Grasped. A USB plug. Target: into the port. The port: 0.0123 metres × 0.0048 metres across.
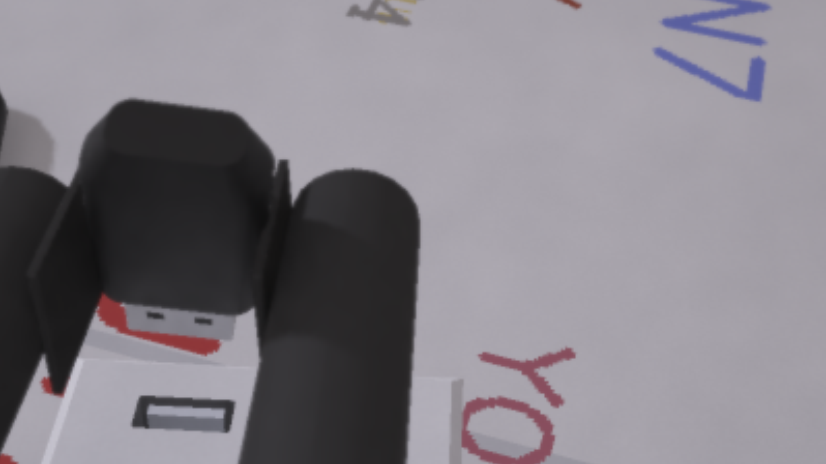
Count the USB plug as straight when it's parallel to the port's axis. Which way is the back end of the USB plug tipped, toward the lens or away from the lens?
Toward the lens
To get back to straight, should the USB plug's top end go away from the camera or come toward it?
Away
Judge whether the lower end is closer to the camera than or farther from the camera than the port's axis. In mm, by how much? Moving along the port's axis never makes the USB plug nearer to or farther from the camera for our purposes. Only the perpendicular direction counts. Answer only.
closer, 1 mm
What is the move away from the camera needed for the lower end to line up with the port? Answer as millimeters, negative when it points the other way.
1
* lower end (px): (183, 317)
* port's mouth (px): (183, 413)
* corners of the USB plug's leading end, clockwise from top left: (135, 293), (238, 305), (232, 341), (127, 330)
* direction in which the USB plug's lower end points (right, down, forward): [-0.16, 0.53, 0.83]
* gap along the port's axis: 19 mm
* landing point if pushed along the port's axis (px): (195, 415)
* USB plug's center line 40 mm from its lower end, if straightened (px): (148, 42)
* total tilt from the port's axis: 21 degrees
